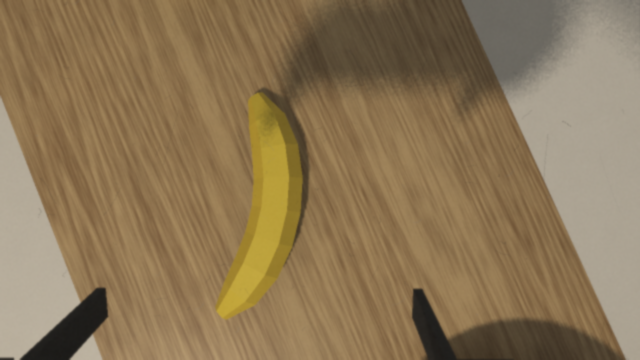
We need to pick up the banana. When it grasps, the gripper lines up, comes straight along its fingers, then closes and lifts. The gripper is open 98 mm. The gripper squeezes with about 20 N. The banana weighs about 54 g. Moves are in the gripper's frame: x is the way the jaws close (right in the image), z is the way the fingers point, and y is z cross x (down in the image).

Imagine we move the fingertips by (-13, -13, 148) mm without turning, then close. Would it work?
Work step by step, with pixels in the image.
Open fingertips: (185, 176) and (347, 176)
Their height above the table: 7 mm
Way in: clear.
The fingers overlap it by 20 mm from their tips.
Width at the pads: 29 mm
Once gripped, the pads press on it about 5° from head-on.
Weight: about 54 g
Center of mass: (267, 207)
The pads can hold that.
Answer: Yes.

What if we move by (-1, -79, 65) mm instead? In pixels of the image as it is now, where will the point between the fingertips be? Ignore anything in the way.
(270, 60)

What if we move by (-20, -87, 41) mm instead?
(214, 35)
